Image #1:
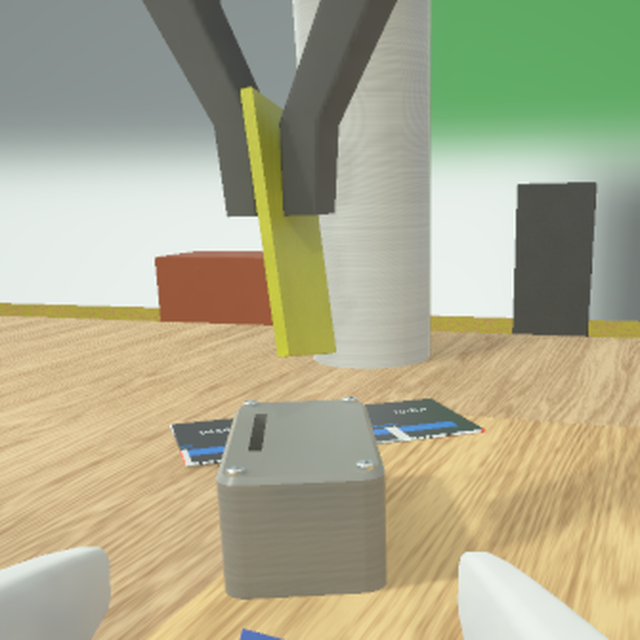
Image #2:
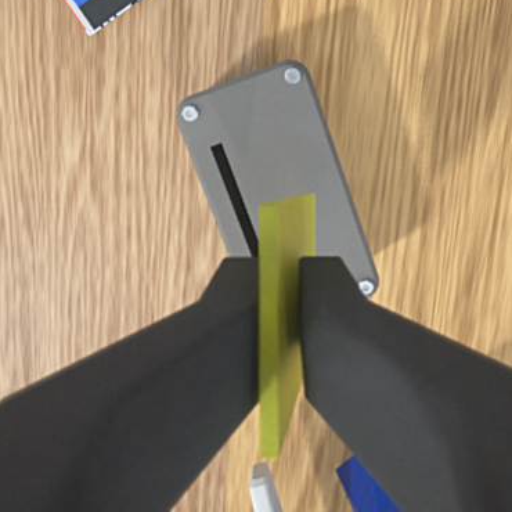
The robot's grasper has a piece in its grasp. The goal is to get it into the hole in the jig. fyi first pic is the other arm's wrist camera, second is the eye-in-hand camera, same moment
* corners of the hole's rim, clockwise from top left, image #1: x=255, y=414, x=267, y=413, x=261, y=450, x=247, y=451

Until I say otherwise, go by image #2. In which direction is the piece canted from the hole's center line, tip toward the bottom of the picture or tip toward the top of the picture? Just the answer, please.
down

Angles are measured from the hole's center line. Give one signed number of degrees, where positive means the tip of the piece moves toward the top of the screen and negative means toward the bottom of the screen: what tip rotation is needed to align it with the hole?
9

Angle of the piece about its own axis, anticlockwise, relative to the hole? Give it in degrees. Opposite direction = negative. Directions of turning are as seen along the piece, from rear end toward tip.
-19

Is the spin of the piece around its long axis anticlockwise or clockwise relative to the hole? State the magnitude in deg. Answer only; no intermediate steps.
clockwise, 19 degrees

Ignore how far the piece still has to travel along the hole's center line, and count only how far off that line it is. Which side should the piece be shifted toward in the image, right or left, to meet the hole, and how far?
Left, 22 mm

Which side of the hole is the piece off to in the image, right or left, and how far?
Right, 22 mm
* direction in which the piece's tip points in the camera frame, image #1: [0.13, 0.99, 0.11]
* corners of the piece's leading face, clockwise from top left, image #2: x=304, y=192, x=315, y=192, x=315, y=338, x=304, y=337
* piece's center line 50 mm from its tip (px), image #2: x=284, y=306
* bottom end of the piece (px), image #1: x=309, y=355

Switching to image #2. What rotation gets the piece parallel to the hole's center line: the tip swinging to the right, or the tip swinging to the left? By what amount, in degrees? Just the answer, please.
left, 9 degrees
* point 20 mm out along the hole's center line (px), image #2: x=233, y=219
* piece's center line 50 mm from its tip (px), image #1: x=285, y=174
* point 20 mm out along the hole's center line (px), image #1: x=254, y=368
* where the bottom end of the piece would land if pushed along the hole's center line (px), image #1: x=313, y=446
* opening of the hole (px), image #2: x=238, y=204
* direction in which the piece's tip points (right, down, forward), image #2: [0.19, -0.02, 0.98]
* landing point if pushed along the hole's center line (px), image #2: x=305, y=239
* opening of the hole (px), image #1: x=258, y=431

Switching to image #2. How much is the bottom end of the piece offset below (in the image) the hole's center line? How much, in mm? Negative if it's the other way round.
+12

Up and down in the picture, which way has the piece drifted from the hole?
Down
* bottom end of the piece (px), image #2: x=310, y=265

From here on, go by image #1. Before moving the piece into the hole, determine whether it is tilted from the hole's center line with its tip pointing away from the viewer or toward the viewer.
toward

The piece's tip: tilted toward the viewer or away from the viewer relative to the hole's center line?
toward
